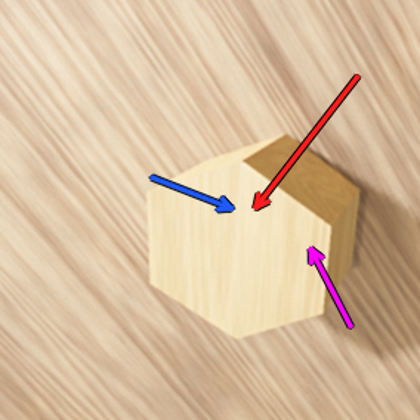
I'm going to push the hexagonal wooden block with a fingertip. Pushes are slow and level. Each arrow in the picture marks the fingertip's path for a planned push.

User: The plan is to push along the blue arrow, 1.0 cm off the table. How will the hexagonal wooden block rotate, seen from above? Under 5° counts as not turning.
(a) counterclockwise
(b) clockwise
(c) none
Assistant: c
